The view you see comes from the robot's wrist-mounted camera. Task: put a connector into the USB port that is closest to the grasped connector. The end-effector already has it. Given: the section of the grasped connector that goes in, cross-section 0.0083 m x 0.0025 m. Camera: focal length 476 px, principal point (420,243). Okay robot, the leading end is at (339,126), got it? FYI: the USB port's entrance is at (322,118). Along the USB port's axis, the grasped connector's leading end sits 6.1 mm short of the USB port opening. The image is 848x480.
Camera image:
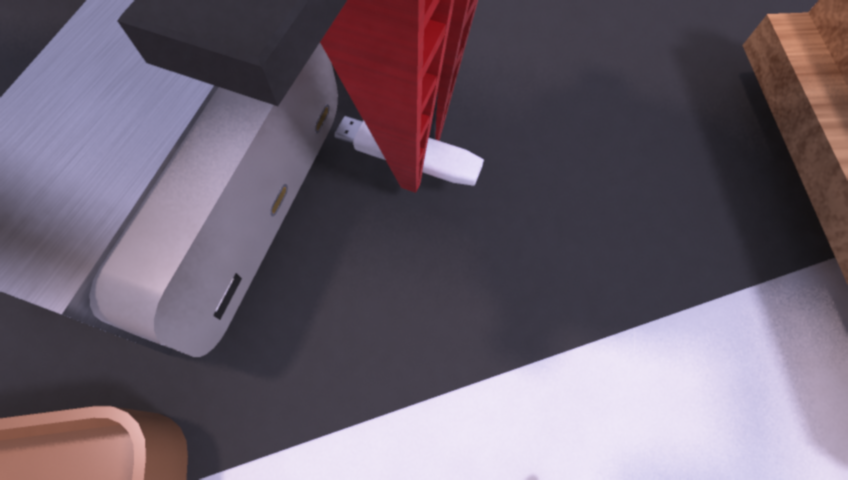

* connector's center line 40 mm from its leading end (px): (460,166)
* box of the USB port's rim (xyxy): [316, 107, 328, 130]
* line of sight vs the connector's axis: 68°
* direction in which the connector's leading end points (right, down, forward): [-0.93, -0.34, 0.15]
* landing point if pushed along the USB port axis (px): (321,121)
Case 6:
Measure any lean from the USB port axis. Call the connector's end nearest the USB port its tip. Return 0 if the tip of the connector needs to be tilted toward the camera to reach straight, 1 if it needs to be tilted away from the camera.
0
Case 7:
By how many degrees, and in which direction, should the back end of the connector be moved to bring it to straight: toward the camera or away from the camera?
2°, away from the camera
